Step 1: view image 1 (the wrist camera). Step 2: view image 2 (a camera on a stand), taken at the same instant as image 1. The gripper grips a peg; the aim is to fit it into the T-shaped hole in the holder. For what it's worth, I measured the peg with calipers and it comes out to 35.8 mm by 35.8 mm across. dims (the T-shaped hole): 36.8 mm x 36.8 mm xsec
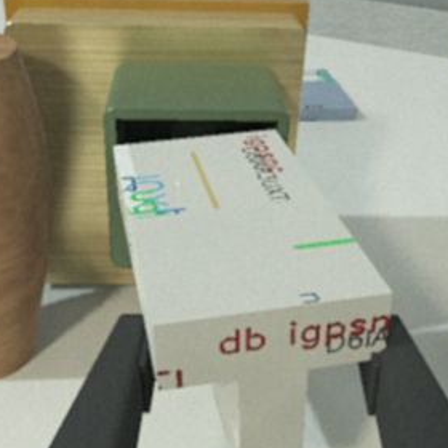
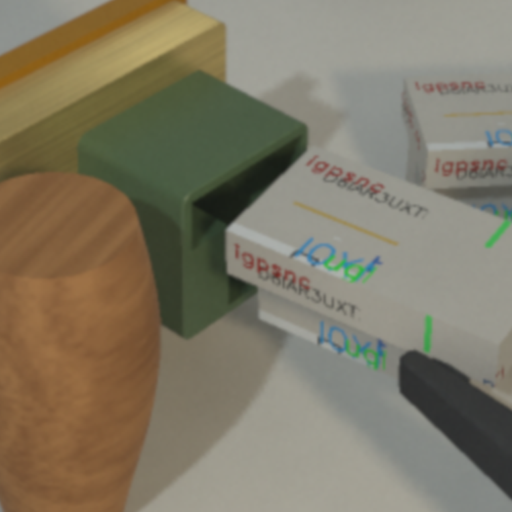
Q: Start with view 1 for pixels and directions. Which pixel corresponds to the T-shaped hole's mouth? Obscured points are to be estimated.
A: [195, 194]

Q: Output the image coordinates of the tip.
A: [198, 211]

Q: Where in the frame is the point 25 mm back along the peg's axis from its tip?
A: [220, 266]

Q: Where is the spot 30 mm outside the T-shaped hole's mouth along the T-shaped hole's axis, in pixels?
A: [198, 258]

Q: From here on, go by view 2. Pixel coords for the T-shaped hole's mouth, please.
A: [246, 232]

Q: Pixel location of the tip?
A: [271, 247]

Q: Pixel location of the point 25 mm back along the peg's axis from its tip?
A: [365, 286]

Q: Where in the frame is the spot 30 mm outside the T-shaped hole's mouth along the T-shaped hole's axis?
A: [346, 288]

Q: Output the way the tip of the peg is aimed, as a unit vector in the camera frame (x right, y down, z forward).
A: [-0.84, -0.33, 0.42]

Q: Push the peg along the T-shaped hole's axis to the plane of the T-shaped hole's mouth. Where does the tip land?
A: [248, 234]

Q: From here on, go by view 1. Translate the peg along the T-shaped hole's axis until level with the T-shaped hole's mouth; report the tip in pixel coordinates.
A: [198, 197]

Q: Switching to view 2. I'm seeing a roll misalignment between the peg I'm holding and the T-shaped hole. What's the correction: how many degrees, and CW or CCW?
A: 3° CW

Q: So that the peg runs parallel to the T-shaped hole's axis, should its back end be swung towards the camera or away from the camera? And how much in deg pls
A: 6° towards

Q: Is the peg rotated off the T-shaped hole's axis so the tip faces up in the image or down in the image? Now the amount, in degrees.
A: 6° down

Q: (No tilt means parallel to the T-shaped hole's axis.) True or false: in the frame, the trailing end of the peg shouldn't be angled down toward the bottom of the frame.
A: False

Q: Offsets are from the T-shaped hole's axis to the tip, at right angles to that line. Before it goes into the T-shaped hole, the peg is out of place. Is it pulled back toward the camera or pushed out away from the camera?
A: Pushed out

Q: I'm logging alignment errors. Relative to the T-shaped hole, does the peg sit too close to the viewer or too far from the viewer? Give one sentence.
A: It sits too far from the viewer.
